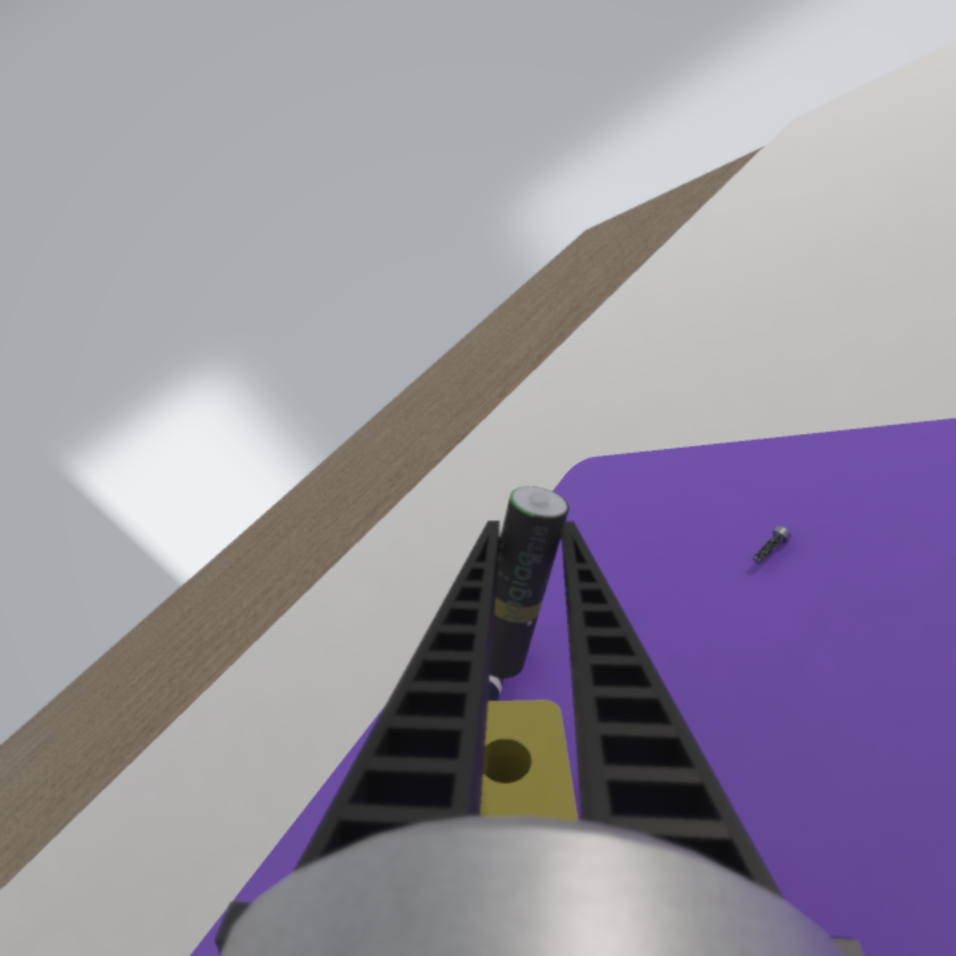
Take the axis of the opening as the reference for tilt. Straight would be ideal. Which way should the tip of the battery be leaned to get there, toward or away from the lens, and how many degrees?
Toward the lens, 2.3°

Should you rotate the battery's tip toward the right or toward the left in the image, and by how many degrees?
Toward the right, 12.2°

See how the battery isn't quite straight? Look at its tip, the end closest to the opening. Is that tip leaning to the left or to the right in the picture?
Left

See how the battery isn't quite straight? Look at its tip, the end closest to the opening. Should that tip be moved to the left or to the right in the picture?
Right

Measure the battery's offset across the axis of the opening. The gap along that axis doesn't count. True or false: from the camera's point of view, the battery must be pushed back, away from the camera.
False

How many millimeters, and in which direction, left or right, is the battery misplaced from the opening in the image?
1.4 mm, left
